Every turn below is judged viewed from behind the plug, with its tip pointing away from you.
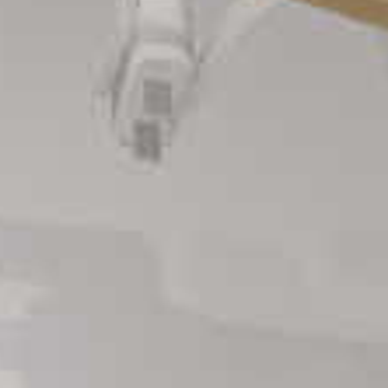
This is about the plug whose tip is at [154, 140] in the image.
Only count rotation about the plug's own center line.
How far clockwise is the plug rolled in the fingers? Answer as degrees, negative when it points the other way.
7.3
